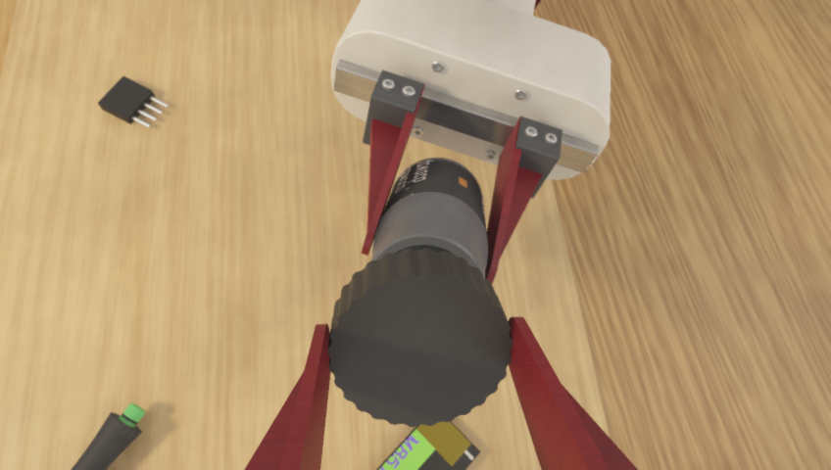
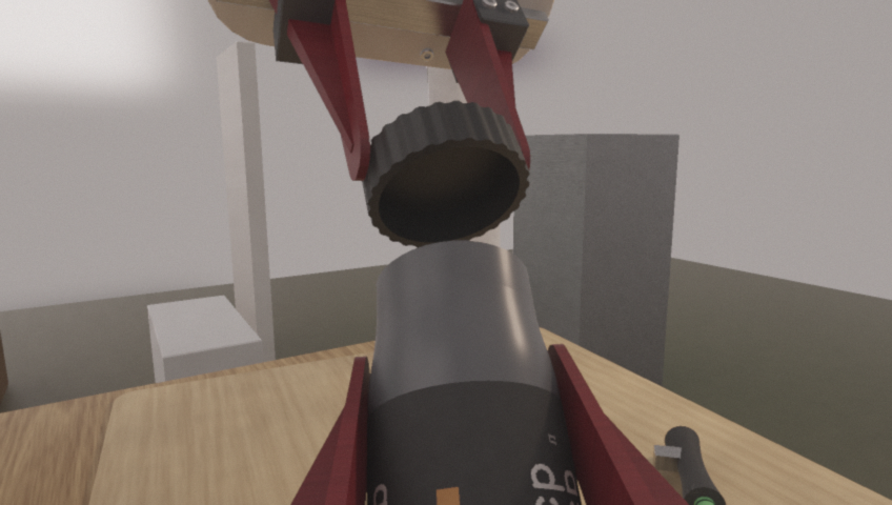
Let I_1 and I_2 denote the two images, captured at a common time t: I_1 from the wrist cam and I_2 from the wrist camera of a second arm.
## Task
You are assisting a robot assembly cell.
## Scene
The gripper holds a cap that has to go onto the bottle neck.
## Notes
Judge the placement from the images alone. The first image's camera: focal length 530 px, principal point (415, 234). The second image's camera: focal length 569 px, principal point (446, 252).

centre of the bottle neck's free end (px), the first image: (424, 290)
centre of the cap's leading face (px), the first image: (417, 324)
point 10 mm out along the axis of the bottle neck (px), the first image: (422, 307)
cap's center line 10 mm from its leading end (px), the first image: (420, 348)
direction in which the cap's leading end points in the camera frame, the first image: [-0.07, -0.41, 0.91]
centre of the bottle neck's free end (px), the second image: (452, 283)
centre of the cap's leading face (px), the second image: (450, 199)
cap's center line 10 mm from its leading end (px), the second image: (441, 170)
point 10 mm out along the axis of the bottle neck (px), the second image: (448, 249)
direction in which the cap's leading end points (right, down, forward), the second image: [0.22, 0.81, -0.54]
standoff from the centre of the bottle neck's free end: 23.5 mm
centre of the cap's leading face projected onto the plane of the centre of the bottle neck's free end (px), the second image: (458, 276)
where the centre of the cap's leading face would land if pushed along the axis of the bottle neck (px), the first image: (423, 280)

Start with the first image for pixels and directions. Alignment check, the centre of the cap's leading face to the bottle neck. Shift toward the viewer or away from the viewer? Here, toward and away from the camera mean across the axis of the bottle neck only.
away

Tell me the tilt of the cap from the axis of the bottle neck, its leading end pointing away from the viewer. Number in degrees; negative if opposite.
-0.2
